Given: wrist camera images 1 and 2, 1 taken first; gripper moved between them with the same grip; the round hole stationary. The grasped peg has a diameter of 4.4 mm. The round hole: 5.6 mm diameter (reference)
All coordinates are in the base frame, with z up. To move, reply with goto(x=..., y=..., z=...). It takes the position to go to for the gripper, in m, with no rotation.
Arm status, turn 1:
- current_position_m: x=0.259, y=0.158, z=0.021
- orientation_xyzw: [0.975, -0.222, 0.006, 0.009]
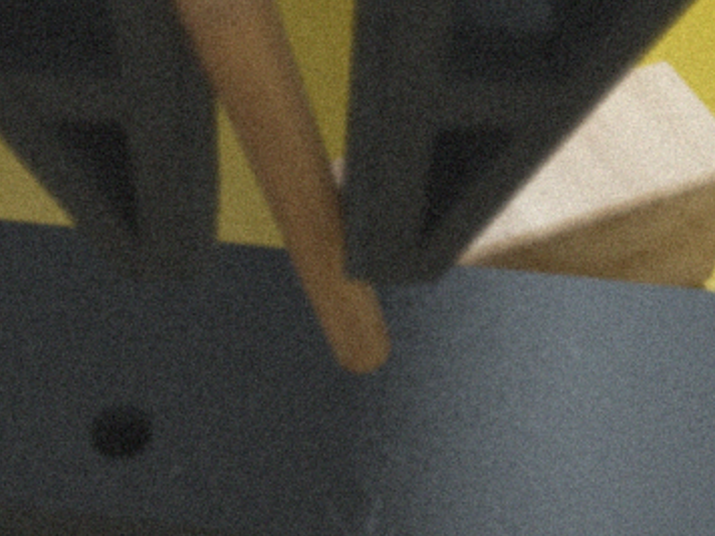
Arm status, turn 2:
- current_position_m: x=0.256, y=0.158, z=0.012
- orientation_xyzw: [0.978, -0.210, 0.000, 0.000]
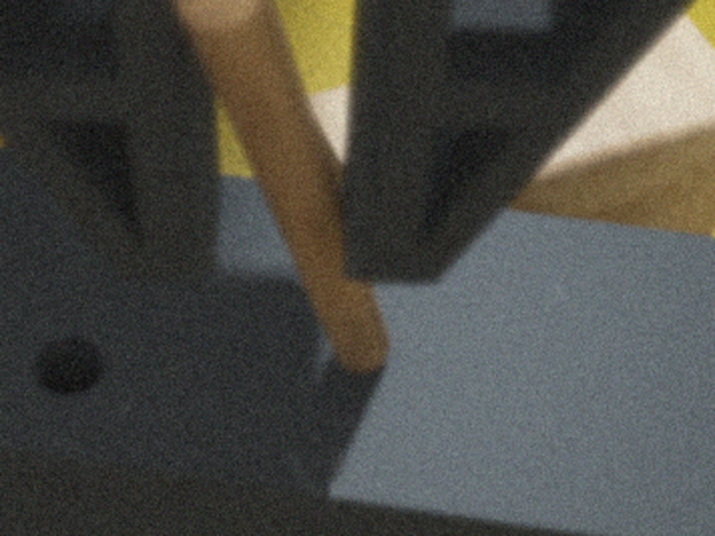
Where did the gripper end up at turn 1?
x=0.259, y=0.158, z=0.021

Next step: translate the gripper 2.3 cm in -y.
goto(x=0.256, y=0.135, z=0.012)

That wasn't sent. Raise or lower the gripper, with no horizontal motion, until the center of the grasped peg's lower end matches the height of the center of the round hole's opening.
goto(x=0.256, y=0.158, z=0.011)
